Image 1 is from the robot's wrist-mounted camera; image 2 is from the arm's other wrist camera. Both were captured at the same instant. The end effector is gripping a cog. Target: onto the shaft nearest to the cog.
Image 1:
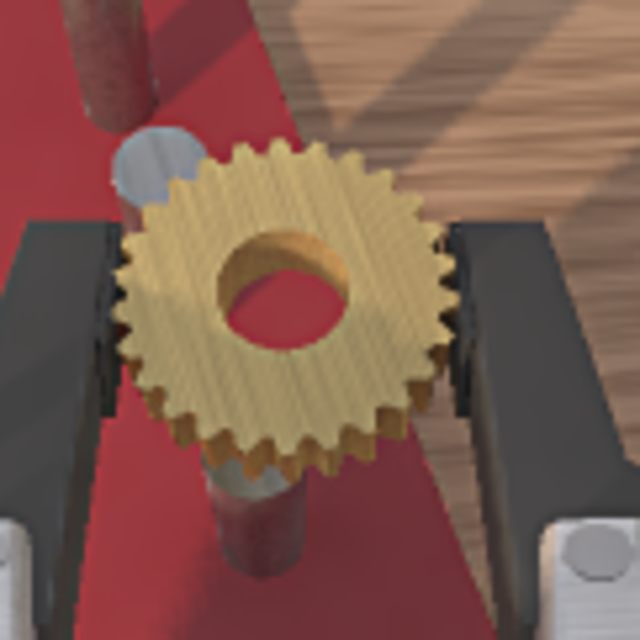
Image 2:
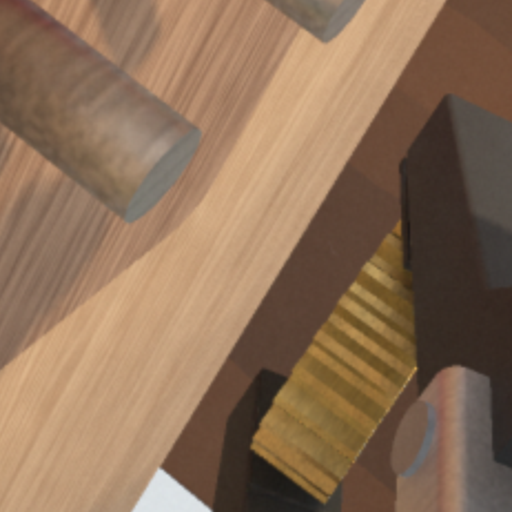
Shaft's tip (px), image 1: (253, 447)
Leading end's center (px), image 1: (287, 327)
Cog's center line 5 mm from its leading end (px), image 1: (284, 303)
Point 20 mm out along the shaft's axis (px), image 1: (246, 376)
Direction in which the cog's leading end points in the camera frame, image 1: [0.04, 0.59, 0.80]
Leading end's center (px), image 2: (343, 316)
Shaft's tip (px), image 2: (163, 175)
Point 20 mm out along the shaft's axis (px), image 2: (341, 314)
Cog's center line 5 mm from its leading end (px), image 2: (388, 349)
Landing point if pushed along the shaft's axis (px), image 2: (174, 185)
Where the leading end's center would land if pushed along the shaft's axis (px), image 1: (288, 403)
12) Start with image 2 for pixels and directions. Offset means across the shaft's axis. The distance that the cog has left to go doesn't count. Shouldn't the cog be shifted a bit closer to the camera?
Yes
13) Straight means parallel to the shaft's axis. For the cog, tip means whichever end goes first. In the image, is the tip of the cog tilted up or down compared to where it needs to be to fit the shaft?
down
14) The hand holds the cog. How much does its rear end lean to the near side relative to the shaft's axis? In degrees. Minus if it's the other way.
1
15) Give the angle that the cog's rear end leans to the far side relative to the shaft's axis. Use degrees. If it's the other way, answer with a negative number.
-1
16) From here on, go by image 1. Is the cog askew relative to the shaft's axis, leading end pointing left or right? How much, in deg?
2° right
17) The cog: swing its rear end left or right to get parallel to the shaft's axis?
Right
